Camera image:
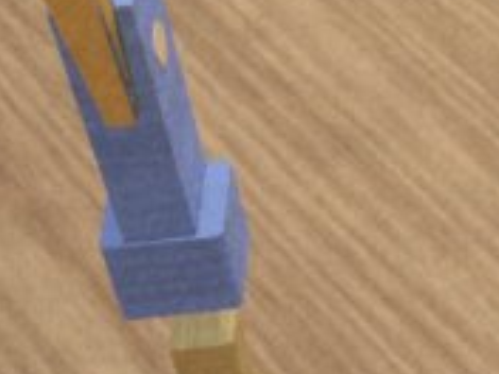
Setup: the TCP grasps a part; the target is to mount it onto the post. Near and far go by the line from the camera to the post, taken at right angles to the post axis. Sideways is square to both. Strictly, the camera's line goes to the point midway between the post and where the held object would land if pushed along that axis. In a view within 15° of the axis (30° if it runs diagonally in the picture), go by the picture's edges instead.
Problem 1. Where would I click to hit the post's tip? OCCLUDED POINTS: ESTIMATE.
(200, 316)
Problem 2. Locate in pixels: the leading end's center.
(188, 276)
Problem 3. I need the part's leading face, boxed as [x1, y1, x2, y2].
[122, 231, 251, 322]
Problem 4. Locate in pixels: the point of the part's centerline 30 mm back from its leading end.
(144, 130)
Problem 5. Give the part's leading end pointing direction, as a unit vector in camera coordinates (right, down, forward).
[0.03, 0.76, 0.65]
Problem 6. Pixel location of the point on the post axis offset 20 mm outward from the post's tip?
(173, 225)
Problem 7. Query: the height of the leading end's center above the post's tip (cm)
0.91 cm
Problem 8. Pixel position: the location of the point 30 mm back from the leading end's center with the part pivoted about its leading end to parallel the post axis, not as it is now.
(144, 130)
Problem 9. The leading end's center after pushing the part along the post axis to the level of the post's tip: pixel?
(200, 316)
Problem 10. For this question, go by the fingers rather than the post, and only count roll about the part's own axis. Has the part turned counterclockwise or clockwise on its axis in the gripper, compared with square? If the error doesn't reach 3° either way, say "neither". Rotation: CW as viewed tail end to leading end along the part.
neither
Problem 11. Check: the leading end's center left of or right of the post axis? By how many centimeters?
0.00 cm
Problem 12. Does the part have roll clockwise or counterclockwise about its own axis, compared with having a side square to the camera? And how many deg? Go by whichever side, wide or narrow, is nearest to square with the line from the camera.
clockwise, 16°
